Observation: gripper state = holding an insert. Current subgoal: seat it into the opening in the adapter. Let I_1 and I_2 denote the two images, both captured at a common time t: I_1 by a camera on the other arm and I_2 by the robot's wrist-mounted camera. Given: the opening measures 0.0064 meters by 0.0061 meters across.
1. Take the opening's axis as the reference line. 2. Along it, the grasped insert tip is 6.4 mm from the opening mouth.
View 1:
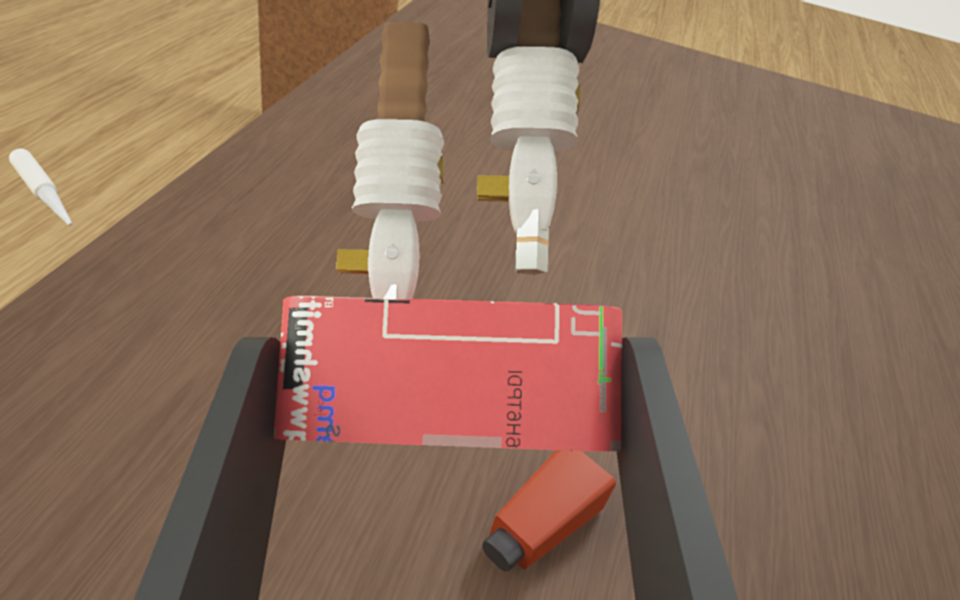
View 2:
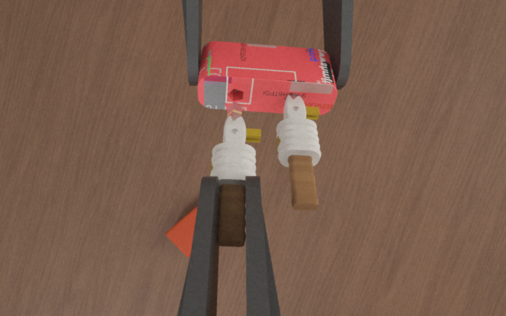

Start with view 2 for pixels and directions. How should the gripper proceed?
It's lined up and straight, so slide it straight in.
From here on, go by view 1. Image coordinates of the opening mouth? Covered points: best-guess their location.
(527, 310)
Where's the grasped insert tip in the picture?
(530, 271)
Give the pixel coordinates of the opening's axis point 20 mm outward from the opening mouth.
(530, 191)
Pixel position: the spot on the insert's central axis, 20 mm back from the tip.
(533, 155)
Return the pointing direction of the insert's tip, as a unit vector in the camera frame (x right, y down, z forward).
[-0.04, 0.99, -0.14]
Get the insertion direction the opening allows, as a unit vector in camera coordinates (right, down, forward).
[-0.04, 0.99, -0.14]
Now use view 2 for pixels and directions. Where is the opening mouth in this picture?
(236, 95)
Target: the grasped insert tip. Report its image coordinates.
(235, 106)
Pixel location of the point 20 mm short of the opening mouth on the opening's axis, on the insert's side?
(235, 133)
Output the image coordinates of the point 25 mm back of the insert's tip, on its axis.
(233, 159)
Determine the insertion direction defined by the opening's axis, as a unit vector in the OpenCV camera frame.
[-0.01, -0.79, 0.61]
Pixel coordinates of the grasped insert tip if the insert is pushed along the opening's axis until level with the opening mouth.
(235, 95)
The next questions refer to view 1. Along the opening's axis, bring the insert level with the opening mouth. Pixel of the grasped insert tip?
(529, 310)
